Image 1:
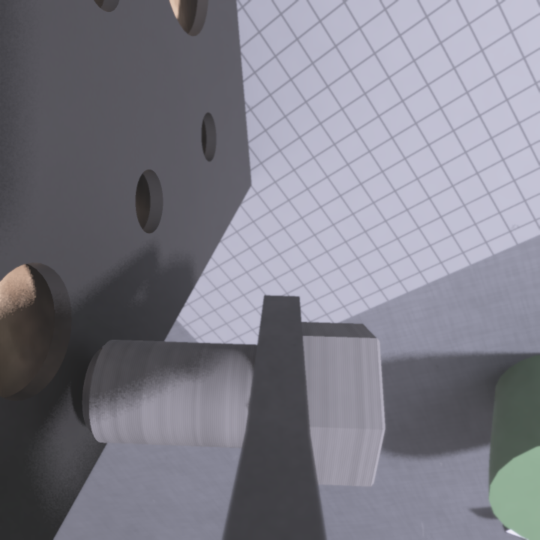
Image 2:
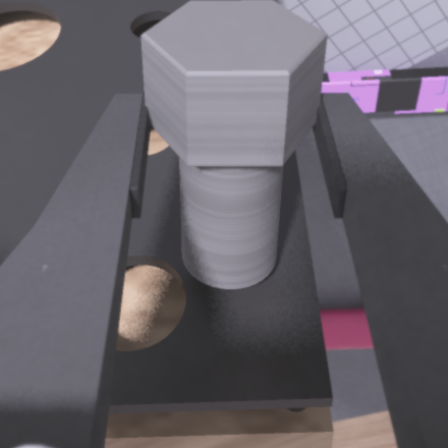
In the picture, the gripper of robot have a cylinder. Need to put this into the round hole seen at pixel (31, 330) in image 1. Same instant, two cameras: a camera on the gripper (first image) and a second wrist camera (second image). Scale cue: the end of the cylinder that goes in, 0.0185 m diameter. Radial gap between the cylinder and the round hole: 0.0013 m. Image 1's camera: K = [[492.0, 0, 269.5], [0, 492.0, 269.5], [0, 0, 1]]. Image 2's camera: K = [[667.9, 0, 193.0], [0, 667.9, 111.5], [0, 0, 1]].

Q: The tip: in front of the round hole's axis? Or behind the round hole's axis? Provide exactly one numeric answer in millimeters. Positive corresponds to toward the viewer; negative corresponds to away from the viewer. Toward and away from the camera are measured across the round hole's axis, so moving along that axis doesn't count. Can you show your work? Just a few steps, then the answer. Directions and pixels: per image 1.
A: Image 1: tip at (98, 389), round hole at (31, 330)
Image 2: tip at (228, 260), round hole at (132, 300)
Let g be the gap along the axis, d the offset away from image 1's camera, and s the offset downward in image 1
s ≈ 8.5 mm
In image 1 it looks 12.8 mm out along the axis: 0.81 g + 0.59 d - 0.04 s = 12.8
In image 2 it looks 20.3 mm across the axis (right is positive): 0.9 d + 0.45 s = 20.3
Solving: g = 2.9 mm, d = 18.3 mm
=> -18.3
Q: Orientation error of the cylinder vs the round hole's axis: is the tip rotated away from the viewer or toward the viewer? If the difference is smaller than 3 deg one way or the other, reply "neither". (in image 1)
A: Toward
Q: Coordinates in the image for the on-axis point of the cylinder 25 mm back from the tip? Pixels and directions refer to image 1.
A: (232, 394)
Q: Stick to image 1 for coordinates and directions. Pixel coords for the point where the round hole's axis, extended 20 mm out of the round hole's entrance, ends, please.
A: (151, 341)
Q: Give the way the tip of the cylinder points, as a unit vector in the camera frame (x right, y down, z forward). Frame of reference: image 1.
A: [-1.00, -0.03, 0.03]
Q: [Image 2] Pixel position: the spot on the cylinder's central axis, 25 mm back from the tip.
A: (231, 159)
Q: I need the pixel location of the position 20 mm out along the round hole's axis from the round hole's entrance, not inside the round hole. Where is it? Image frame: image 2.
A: (115, 238)
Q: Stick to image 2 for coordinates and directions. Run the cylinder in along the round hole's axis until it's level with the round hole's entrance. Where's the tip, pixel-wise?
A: (229, 268)
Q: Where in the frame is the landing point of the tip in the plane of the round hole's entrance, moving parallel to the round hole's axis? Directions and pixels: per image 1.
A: (84, 388)
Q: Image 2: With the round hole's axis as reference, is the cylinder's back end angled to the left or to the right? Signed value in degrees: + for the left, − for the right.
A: -5
